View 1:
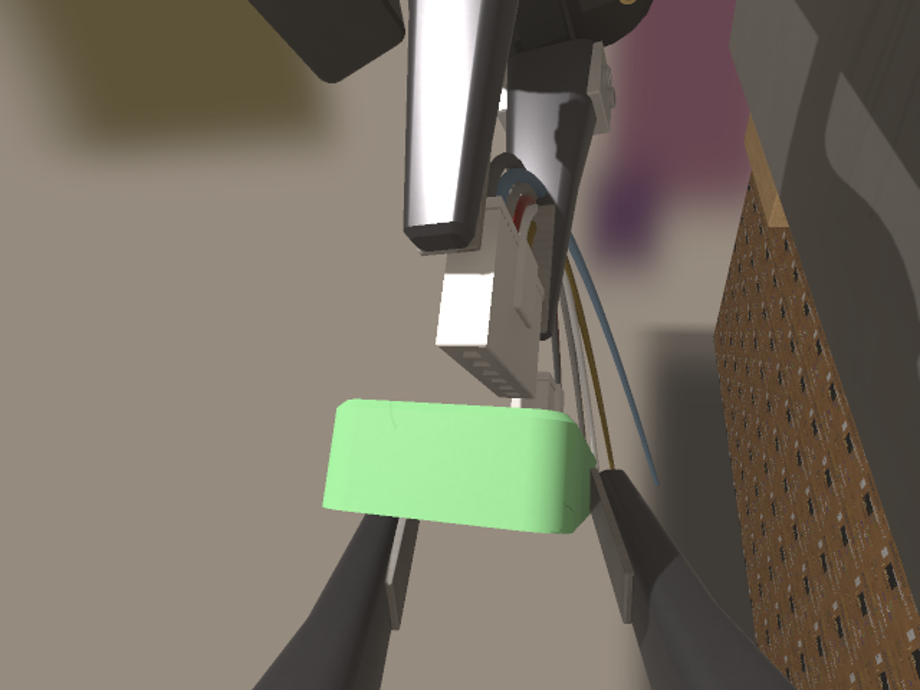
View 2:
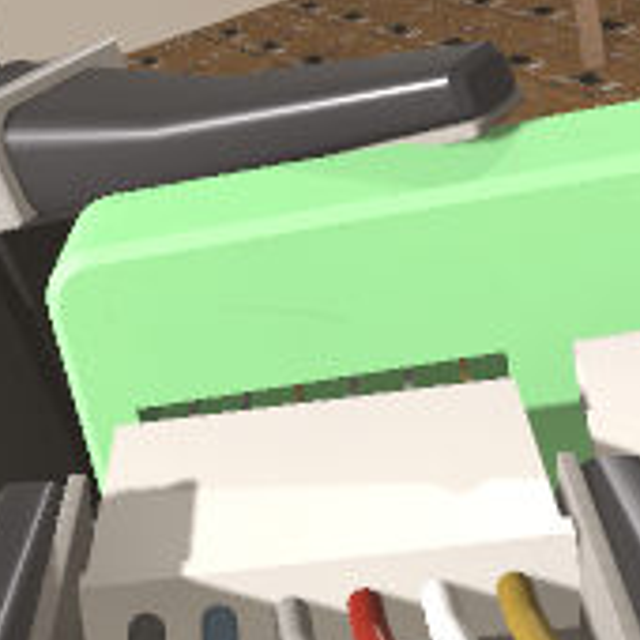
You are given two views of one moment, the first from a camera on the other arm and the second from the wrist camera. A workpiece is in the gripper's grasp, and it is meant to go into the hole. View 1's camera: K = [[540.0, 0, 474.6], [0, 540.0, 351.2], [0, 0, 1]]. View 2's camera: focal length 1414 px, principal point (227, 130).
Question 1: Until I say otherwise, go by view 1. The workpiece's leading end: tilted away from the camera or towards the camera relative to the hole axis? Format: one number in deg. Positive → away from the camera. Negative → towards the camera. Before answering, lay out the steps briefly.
Leading end at (493, 376)
20 mm back along its center line: (502, 279)
If it were straight, that would be at (501, 277)
The difference has a component of 1.7 px away from the camera
At about 1.82 px/mm, that's 1.7 / 1.82 = 0.9 mm
Its rear end leans asin(0.9 / 20) = 3° that way, so its leading end points towards the camera
Final answer: -3
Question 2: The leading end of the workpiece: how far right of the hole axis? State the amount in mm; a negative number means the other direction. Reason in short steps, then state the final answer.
Leading end at (493, 376), hole at (505, 425)
Gap along the axis ≈ 9.0 mm
Pushed straight in, it lands at (489, 424)
Its miss has a component of 16.2 px left
Scale that way ≈ 5.4 px/mm
Offset = 16.2 / 5.4 = 3.0 mm
Final answer: -3.0
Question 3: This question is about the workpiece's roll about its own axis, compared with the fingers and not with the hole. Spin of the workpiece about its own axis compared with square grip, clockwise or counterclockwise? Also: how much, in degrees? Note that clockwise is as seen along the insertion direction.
Counterclockwise, 5°
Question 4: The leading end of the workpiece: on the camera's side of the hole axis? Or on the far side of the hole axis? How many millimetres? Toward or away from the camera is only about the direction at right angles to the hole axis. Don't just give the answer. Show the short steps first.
View 1: leading end at (493, 376), hole at (505, 425)
View 2: leading end at (318, 438), hole at (325, 417)
Let g be the gap along the axis, d the offset away from view 1's camera, and s the offset to the right in view 1
s ≈ -3.0 mm
In view 1 it looks 8.9 mm out along the axis: 1.0 g - 0.1 d = 8.9
In view 2 it looks -0.6 mm across the axis (right is positive): 0.91 d + 0.41 s = -0.6
Solving: g = 9.0 mm, d = 0.7 mm
Final answer: Far side, 0.7 mm
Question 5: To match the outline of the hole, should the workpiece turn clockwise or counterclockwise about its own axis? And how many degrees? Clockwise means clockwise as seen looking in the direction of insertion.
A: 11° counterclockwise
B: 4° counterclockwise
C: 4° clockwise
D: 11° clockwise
B
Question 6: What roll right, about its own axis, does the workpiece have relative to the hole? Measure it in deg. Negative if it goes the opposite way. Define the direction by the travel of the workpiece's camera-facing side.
-4
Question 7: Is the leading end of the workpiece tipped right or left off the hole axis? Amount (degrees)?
Left, 1°
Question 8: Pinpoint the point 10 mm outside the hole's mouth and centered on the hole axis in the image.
(509, 372)
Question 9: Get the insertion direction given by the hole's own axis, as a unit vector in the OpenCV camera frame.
[-0.09, 0.97, -0.23]
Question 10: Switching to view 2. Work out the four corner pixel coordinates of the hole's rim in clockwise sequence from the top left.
(135, 409), (506, 351), (519, 425), (154, 479)
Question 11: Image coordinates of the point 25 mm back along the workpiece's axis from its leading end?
(328, 600)
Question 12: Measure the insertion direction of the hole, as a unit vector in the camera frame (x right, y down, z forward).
[0.08, -0.33, 0.94]
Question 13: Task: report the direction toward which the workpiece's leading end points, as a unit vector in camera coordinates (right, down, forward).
[0.03, -0.32, 0.95]
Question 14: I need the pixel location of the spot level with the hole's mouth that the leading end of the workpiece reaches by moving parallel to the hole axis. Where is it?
(320, 391)
